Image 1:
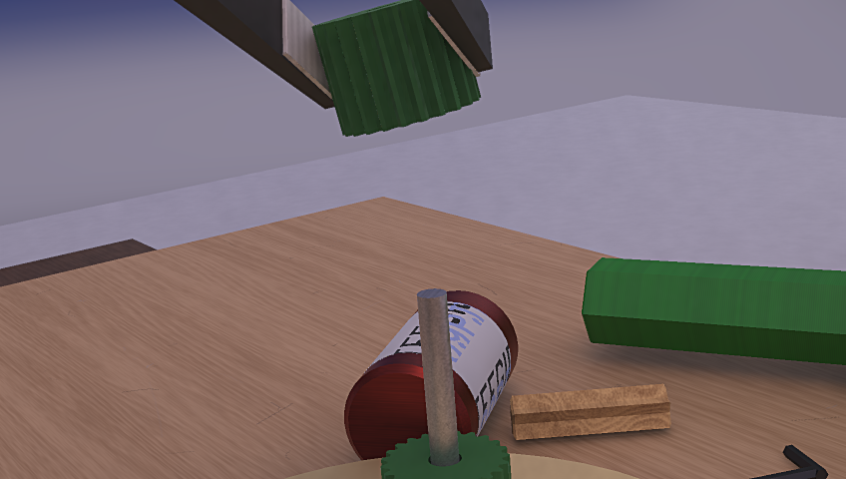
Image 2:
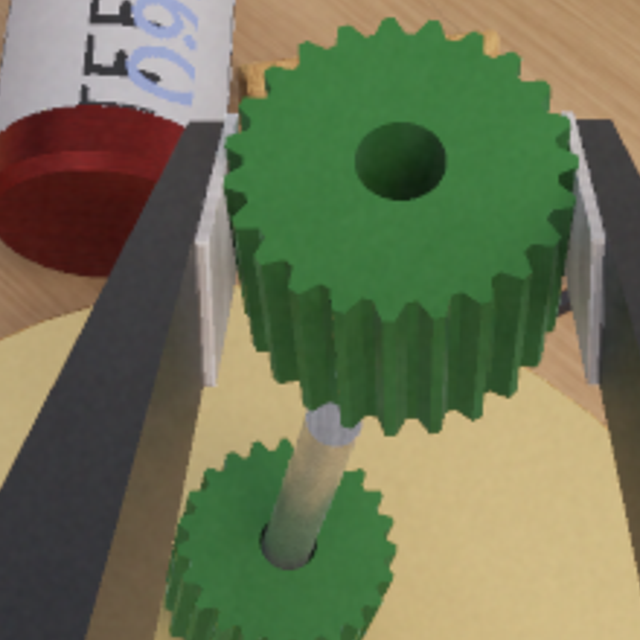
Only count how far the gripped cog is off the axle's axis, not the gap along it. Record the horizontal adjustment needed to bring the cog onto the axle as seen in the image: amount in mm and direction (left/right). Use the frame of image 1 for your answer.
1.1 mm right

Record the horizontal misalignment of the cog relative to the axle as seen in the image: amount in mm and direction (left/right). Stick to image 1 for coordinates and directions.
1.1 mm left

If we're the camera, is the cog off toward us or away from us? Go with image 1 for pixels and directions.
toward us

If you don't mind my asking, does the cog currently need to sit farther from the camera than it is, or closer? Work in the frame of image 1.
farther

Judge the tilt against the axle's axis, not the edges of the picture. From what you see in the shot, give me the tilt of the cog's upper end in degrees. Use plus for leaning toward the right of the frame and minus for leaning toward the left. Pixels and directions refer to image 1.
-11°

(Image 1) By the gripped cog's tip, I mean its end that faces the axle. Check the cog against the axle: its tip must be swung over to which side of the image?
Left

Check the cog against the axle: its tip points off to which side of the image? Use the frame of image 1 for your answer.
Right

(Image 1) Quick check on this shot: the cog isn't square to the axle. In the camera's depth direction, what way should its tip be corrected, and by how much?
Away from the camera, 3°

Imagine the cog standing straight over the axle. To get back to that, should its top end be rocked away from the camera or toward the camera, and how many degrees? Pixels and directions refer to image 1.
Toward the camera, 3 degrees.
